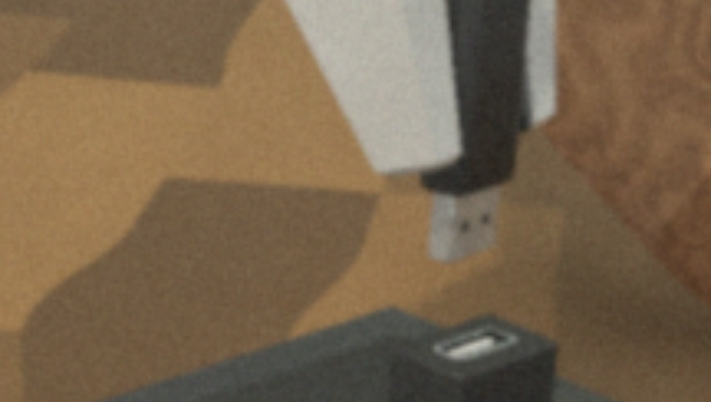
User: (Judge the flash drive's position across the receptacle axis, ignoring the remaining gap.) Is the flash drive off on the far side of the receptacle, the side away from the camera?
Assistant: Yes

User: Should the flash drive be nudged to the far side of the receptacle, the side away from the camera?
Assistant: No

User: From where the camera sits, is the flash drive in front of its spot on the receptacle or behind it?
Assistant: behind

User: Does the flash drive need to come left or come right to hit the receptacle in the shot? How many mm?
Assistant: Right, 3 mm
